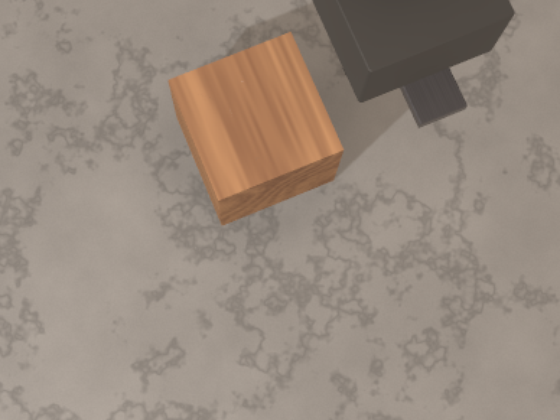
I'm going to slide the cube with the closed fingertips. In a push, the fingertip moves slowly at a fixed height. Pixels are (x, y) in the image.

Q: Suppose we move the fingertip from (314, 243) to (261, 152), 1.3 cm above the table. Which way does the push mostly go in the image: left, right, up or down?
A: up

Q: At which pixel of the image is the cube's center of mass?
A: (254, 132)

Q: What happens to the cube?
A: It slides along with almost no turn.
